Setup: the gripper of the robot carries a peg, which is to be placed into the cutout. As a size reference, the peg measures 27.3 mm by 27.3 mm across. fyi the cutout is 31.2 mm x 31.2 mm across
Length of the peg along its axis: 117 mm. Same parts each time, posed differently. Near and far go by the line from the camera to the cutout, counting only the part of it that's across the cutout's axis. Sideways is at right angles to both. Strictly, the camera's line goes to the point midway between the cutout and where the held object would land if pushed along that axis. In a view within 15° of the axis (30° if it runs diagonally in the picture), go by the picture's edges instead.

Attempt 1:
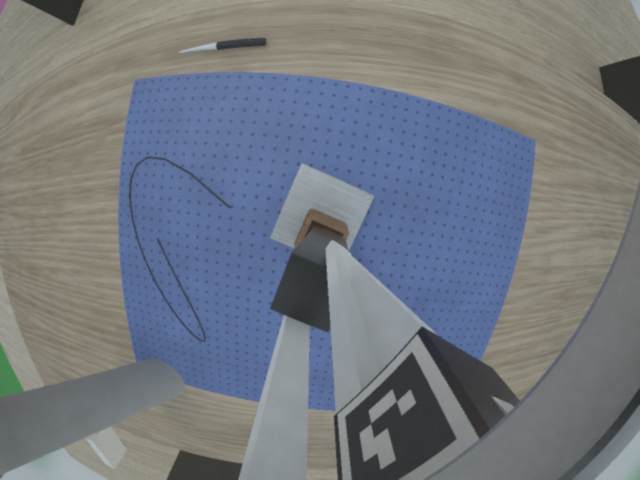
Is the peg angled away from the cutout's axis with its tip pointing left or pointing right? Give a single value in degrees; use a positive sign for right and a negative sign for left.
+4
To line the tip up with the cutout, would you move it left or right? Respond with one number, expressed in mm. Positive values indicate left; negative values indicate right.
+2.6
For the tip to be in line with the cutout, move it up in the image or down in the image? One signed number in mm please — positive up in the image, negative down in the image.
+0.9

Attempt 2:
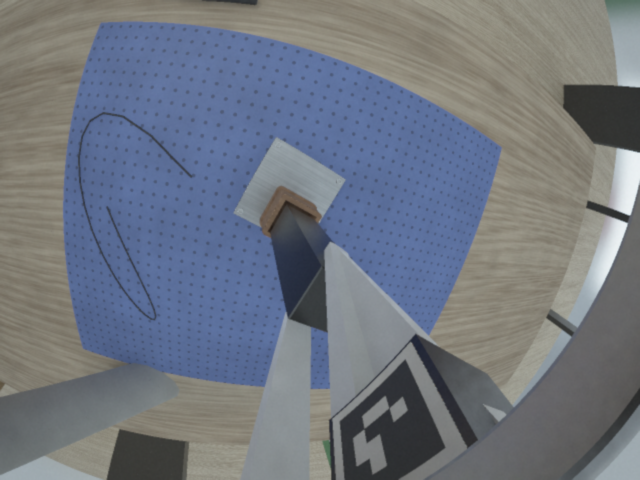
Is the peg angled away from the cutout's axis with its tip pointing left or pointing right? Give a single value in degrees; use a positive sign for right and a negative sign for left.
0
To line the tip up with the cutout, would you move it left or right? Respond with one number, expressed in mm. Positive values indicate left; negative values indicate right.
-0.5
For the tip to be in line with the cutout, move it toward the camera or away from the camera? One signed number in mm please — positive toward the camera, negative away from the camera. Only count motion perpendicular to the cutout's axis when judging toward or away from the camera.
-0.7

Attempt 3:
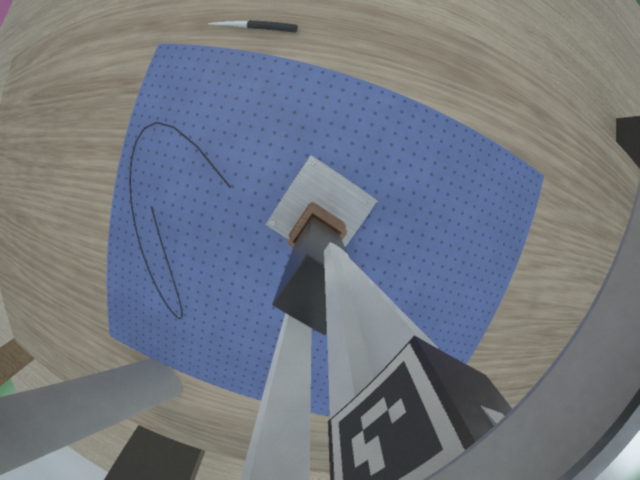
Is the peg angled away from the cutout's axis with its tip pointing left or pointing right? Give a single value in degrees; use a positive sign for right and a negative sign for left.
0
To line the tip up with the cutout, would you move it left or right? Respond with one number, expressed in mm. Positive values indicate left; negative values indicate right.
0.0
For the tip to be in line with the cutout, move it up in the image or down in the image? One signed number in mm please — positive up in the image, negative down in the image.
0.0

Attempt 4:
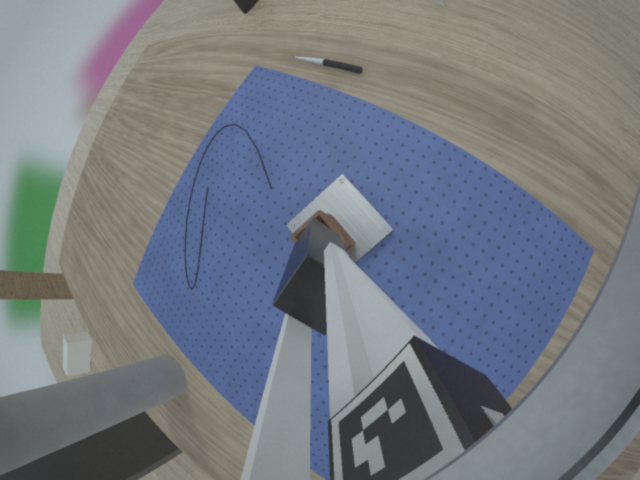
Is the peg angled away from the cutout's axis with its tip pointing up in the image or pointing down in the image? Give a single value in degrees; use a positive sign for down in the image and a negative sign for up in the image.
-11
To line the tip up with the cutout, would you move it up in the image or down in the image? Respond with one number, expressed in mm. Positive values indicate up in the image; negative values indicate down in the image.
+0.5
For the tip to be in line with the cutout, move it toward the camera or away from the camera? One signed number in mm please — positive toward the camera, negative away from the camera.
-6.2

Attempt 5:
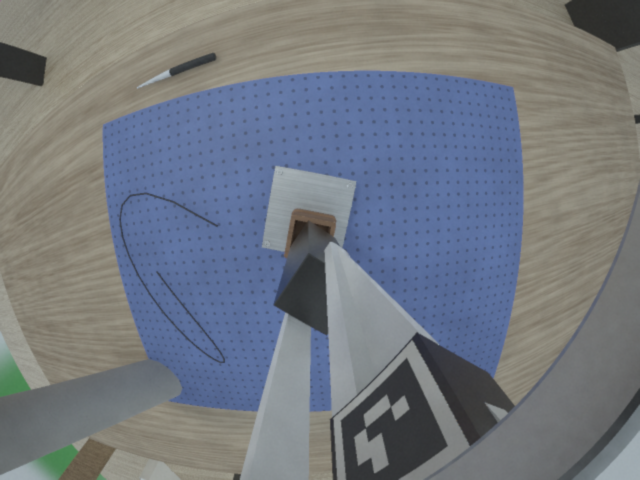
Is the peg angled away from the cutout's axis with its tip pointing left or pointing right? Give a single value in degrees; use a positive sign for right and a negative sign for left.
-2
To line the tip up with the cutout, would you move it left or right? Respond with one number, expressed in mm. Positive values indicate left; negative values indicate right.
+2.8
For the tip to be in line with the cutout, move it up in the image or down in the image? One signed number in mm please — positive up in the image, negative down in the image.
+0.5

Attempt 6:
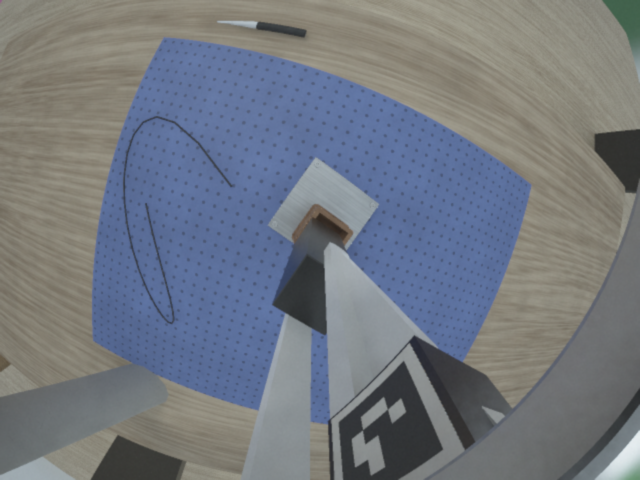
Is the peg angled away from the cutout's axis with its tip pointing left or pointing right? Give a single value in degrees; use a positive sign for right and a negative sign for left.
+5
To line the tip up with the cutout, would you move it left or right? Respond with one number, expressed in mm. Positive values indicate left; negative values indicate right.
-6.4
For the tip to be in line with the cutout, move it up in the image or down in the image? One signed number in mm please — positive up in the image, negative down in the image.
+0.3

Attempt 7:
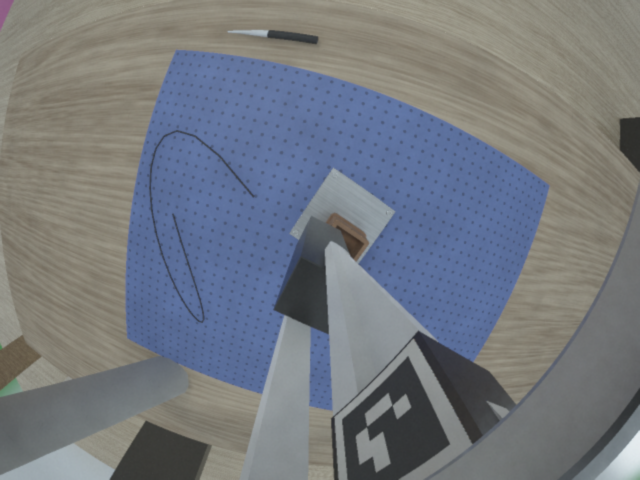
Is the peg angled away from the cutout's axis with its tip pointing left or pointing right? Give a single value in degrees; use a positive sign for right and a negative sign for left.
0
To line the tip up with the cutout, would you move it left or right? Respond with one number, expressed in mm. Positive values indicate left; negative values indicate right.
-21.1
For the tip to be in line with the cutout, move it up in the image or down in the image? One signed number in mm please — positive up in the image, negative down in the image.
-14.5

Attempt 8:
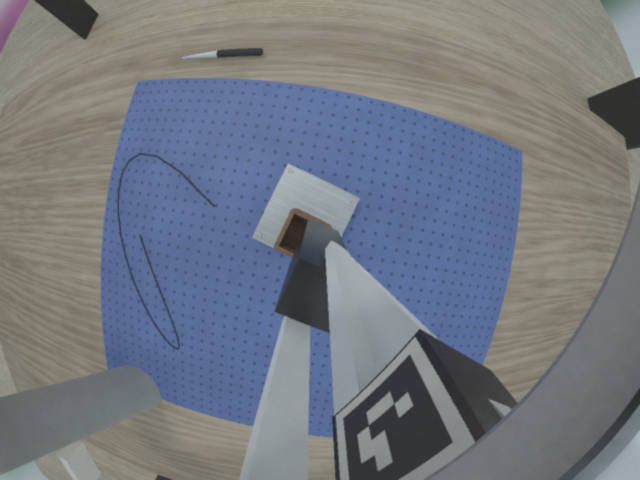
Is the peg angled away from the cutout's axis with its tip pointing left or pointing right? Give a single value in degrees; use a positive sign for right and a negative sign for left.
+1
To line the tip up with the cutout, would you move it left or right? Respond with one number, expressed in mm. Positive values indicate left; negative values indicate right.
+12.1
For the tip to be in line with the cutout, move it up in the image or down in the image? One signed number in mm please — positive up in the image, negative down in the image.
+1.0
